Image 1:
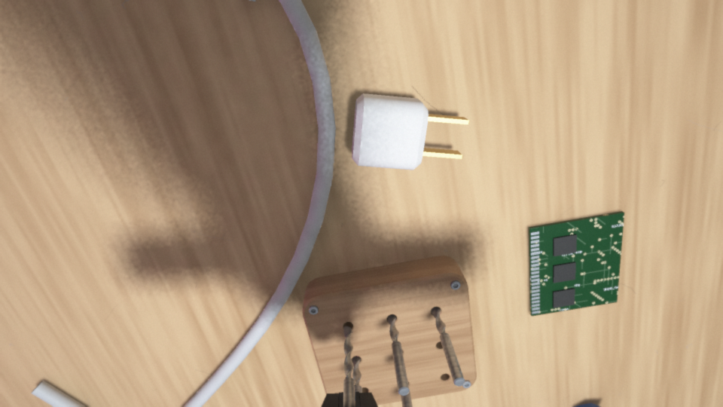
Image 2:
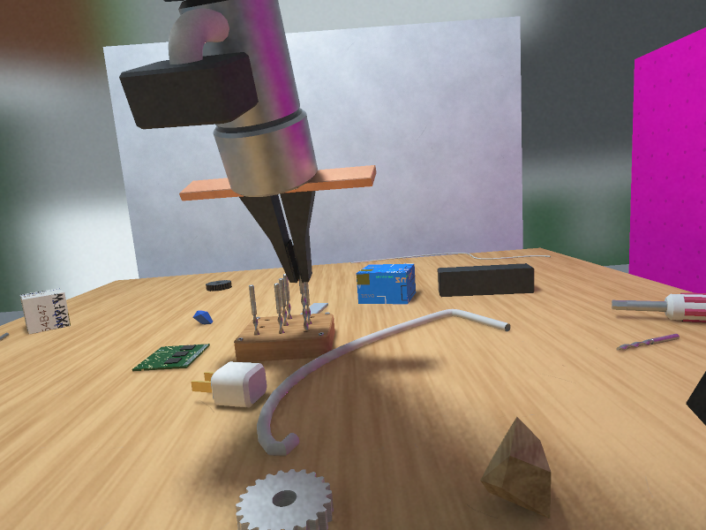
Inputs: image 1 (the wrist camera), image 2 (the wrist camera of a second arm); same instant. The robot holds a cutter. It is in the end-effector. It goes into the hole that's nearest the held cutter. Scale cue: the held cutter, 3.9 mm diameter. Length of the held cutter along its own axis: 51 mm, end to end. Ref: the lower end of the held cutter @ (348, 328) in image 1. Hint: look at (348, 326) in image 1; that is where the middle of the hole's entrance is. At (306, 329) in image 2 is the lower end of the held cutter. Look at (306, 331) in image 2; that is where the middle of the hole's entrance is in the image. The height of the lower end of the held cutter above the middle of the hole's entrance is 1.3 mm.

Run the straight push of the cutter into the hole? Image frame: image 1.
Yes. It's lined up and straight, so push it straight in.
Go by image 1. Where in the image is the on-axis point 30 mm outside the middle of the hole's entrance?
(348, 382)
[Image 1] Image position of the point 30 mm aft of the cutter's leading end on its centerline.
(349, 385)
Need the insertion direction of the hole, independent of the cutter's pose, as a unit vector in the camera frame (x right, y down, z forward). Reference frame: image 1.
[-0.04, -0.37, 0.93]
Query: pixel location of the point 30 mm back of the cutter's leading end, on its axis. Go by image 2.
(302, 290)
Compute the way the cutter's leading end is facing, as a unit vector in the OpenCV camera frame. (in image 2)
[0.08, 0.98, 0.16]
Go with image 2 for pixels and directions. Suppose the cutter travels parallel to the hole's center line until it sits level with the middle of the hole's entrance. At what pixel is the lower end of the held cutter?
(306, 331)
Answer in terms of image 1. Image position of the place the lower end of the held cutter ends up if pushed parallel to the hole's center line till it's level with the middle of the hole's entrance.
(348, 326)
